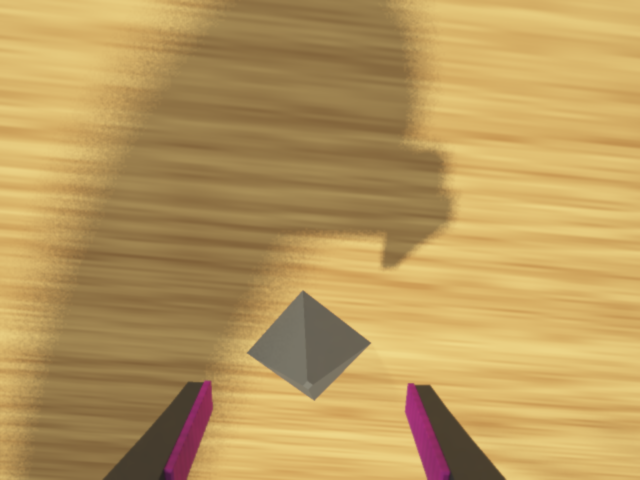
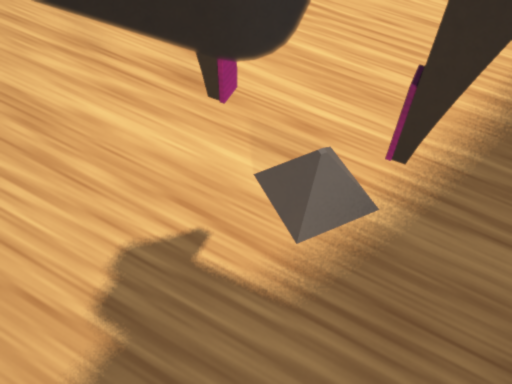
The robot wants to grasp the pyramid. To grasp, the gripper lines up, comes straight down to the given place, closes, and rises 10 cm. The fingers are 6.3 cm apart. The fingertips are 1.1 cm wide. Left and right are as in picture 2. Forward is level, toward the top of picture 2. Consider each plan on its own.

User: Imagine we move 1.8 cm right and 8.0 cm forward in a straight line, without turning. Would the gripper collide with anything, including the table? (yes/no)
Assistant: no

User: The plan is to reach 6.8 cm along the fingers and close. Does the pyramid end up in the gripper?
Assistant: No

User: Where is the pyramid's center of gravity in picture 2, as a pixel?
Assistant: (316, 181)

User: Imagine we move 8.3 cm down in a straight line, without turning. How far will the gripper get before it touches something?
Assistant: About 7.7 cm

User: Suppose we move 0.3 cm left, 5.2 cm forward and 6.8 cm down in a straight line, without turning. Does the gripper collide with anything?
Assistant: Yes.

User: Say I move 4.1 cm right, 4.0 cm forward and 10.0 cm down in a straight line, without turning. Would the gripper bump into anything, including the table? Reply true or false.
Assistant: true
